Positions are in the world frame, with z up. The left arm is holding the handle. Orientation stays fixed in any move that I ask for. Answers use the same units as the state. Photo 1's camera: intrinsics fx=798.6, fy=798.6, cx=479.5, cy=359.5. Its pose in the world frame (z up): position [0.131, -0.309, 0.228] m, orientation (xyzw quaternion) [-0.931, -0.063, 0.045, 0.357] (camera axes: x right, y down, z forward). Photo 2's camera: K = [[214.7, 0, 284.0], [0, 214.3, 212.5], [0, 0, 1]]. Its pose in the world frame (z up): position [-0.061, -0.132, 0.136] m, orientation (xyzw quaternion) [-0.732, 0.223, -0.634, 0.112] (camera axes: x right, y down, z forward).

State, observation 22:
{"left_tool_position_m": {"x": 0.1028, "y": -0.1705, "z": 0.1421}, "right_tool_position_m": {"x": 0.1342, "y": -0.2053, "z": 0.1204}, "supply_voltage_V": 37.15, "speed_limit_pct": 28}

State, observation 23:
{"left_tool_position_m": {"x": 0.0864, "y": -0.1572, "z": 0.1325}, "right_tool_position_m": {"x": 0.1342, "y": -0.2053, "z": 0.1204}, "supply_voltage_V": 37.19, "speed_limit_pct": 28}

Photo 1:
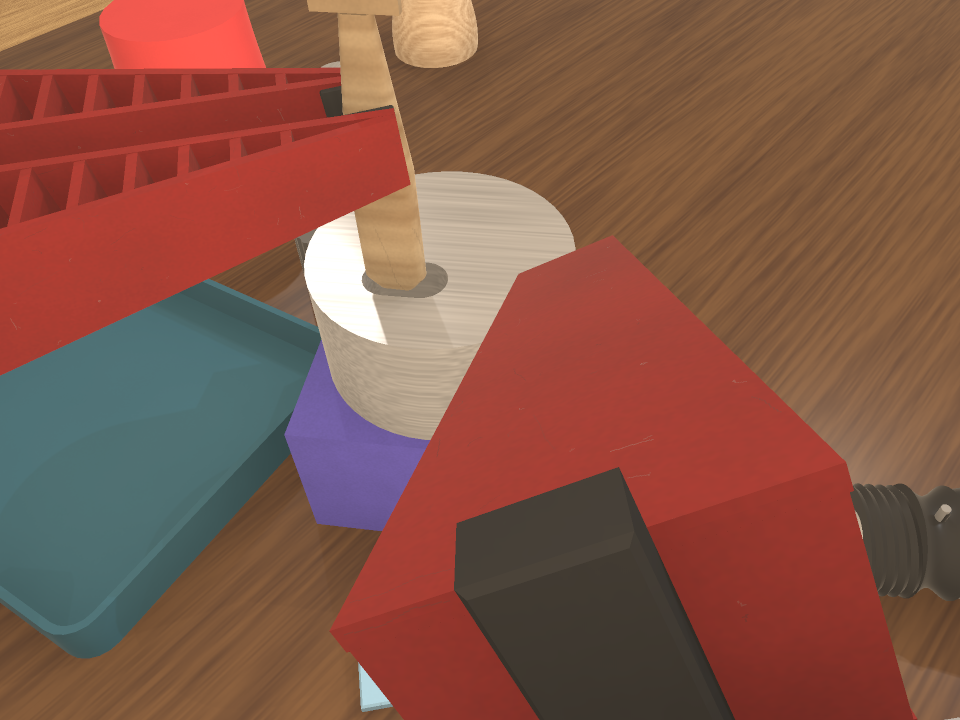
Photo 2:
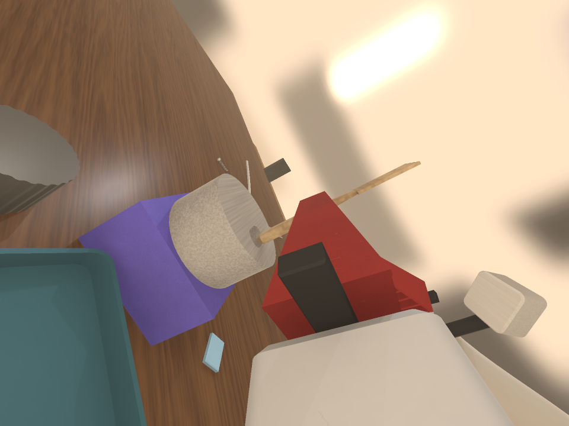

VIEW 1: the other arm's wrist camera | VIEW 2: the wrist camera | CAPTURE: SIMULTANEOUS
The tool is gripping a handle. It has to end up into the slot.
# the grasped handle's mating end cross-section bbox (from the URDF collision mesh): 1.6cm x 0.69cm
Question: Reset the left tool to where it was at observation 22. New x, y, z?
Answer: {"x": 0.1028, "y": -0.1705, "z": 0.1421}
